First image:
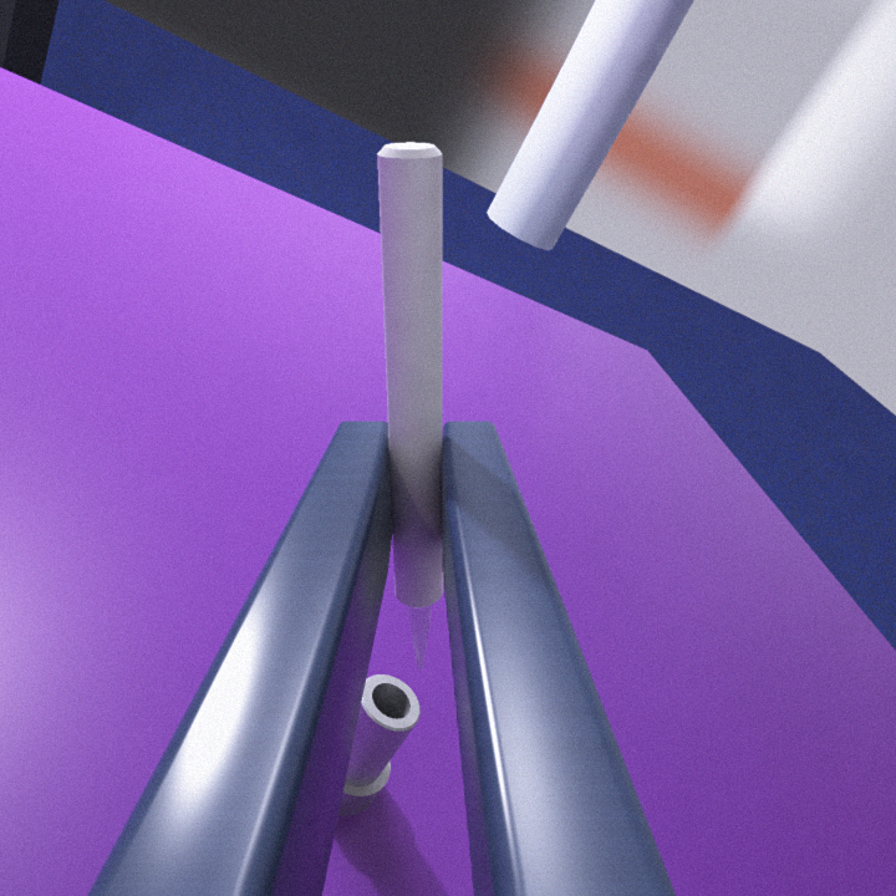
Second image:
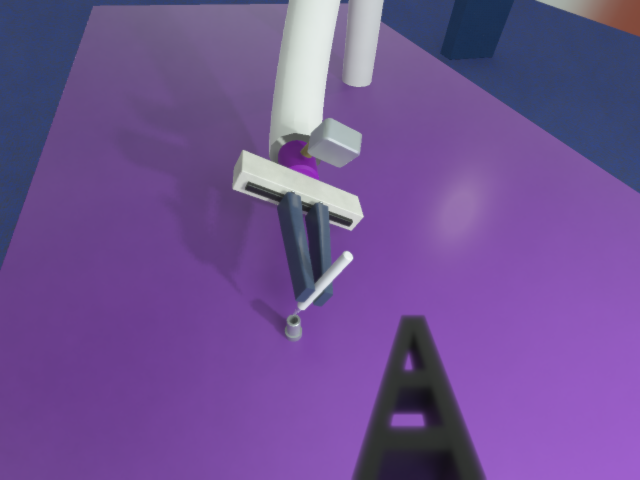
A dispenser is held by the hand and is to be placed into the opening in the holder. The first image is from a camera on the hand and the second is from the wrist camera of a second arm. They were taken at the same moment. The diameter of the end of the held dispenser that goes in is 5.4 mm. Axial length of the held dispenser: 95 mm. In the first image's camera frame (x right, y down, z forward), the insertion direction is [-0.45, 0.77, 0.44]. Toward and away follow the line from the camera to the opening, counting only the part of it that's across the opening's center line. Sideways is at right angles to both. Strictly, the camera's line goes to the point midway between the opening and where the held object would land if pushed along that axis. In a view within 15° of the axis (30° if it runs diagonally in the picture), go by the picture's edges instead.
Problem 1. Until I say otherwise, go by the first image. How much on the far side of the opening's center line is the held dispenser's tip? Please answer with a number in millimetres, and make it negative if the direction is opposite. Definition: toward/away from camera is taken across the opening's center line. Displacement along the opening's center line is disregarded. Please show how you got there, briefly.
The first image: leading end at (420, 668), opening at (391, 700)
The second image: leading end at (291, 316), opening at (293, 319)
Let g be the gap along the axis, d the offset away from the first image's camera, and s the offset to the right in the first image
s ≈ 1.1 mm
In the first image it looks 8.0 mm out along the axis: 0.72 g + 0.69 d = 8.0
In the second image it looks 3.4 mm out along the axis: 0.53 g - 0.81 d + 0.26 s = 3.4
Solving: g = 9.1 mm, d = 2.1 mm
Final answer: +2.1
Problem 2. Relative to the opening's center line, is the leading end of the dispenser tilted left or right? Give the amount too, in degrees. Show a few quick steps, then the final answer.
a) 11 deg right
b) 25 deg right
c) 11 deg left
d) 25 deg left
Leading end at (420, 668)
50 mm back along its center line: (415, 438)
If it were straight, that would be at (554, 472)
The difference has a component of 131.4 px left
At about 6.12 px/mm, that's 131.4 / 6.12 = 21.5 mm
Its top leans asin(21.5 / 50) = 25° that way, so its leading end points right
Final answer: b
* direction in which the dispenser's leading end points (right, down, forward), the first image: [0.00, 0.88, 0.47]
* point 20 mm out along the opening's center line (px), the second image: (293, 308)
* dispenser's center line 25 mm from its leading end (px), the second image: (305, 302)
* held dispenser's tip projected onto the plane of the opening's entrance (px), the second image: (291, 321)
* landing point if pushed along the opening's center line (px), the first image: (400, 697)
